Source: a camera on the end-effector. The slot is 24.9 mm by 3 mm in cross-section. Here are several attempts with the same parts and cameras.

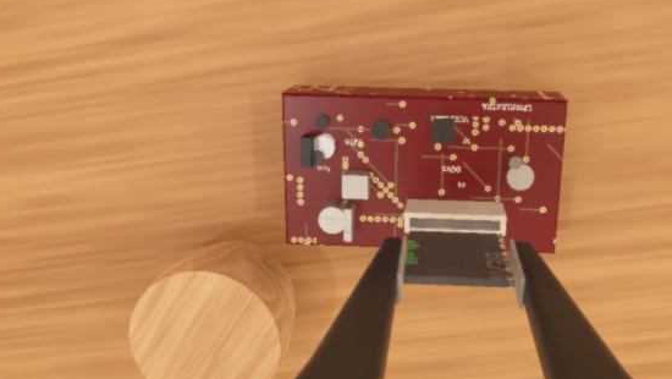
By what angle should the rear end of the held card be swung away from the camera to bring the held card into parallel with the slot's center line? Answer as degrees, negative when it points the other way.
0.0
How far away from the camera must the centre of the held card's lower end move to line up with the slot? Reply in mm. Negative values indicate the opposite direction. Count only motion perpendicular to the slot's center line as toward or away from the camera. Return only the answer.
0
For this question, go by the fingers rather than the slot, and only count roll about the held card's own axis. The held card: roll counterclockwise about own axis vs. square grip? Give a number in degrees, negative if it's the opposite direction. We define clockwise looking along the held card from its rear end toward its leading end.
0.0
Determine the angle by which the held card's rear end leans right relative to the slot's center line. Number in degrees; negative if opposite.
0.0
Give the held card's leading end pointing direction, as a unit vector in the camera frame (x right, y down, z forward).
[0.06, -0.29, 0.96]
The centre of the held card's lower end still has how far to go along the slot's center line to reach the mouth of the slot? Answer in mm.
10 mm

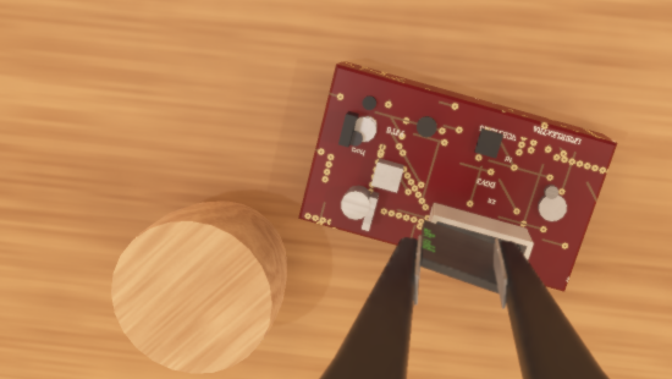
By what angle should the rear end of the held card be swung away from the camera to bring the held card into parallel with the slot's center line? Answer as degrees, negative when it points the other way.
-0.1
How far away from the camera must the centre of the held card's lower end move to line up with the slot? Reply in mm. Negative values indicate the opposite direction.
2
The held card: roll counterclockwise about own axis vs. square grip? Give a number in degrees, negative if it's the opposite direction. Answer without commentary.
-18.2
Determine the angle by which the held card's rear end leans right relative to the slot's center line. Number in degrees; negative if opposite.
-0.1
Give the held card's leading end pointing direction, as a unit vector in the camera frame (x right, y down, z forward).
[0.05, -0.25, 0.97]
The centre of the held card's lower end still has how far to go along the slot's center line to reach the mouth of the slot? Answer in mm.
4 mm

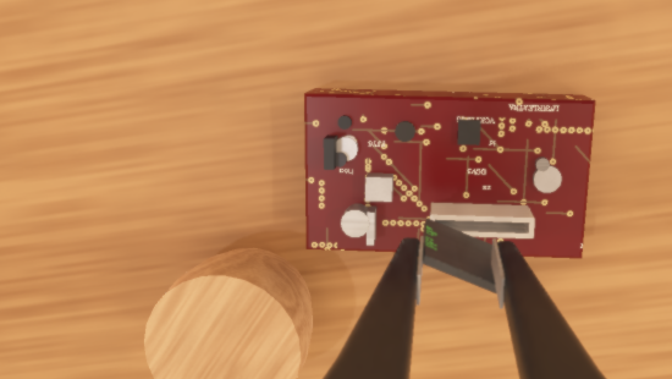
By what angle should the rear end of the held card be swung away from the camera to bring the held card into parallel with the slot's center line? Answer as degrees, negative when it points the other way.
0.0
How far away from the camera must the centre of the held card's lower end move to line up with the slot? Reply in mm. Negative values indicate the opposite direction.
-1
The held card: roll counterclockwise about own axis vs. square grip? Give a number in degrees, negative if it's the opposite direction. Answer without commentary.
-21.1
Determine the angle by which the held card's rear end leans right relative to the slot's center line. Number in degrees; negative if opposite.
0.0
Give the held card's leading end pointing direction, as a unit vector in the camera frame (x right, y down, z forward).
[0.05, -0.25, 0.97]
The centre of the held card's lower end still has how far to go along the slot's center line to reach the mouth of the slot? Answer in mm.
5 mm
